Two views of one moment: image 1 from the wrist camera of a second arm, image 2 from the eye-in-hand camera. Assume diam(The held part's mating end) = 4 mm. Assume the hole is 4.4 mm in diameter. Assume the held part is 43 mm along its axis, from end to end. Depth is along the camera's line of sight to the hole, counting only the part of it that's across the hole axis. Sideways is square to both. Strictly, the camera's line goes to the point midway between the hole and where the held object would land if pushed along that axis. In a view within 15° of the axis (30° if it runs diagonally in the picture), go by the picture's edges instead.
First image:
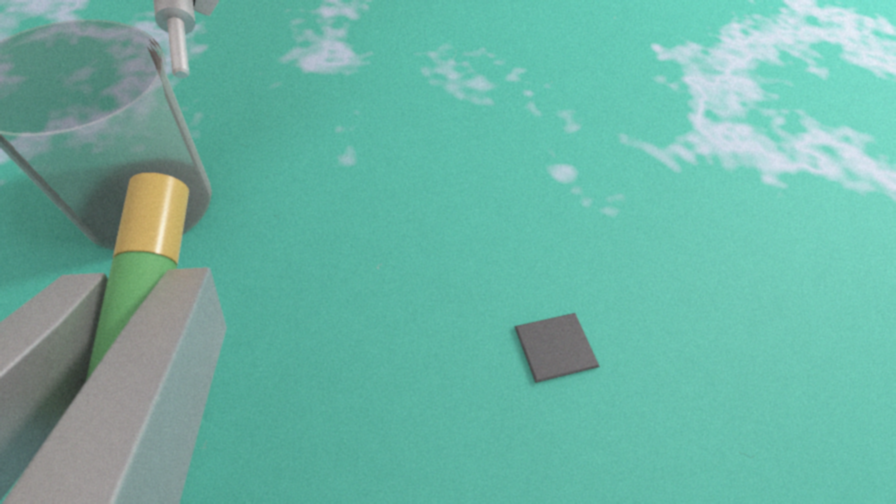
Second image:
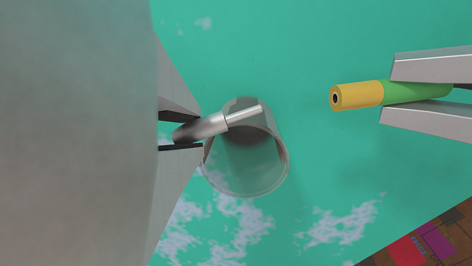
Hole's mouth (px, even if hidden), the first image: (159, 187)
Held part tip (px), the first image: (180, 74)
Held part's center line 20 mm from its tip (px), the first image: (174, 16)
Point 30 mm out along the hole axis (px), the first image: (178, 88)
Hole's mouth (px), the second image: (335, 98)
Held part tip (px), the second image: (261, 108)
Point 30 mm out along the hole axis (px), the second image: (271, 106)
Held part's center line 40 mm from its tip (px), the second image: (179, 136)
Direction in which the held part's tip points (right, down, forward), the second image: [0.95, -0.33, 0.02]
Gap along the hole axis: 34.6 mm
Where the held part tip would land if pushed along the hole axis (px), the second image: (335, 98)
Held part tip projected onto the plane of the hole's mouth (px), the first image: (159, 187)
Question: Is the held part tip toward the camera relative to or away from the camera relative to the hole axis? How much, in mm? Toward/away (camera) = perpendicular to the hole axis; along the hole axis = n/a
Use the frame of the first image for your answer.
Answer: Away, 0.1 mm
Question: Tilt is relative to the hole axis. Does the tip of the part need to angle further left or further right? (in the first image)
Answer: Further left
